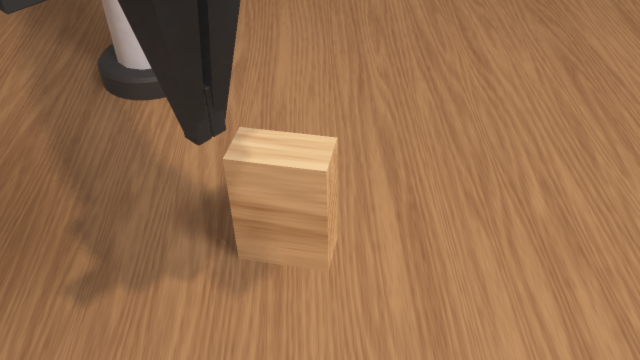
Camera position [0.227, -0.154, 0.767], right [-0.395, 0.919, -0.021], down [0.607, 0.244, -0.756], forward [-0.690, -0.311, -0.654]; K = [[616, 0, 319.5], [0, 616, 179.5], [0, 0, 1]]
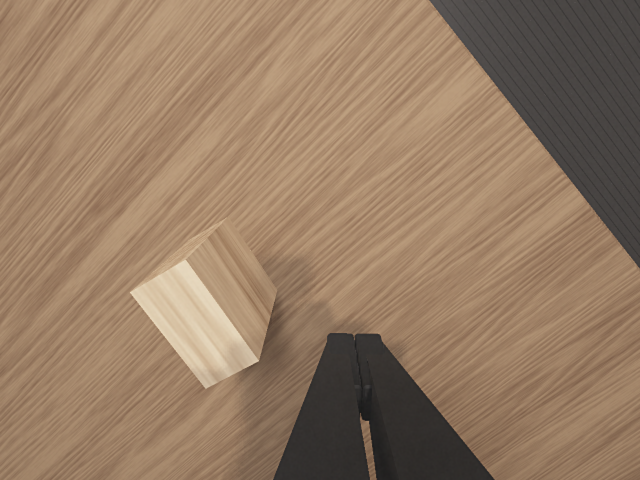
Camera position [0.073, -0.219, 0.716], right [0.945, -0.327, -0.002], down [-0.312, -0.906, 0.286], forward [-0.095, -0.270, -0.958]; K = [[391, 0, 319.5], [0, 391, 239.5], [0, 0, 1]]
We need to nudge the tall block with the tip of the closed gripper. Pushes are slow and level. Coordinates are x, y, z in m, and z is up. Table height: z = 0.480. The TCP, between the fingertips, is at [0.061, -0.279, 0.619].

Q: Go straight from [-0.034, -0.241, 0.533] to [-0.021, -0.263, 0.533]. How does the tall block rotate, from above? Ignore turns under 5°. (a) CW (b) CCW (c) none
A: c
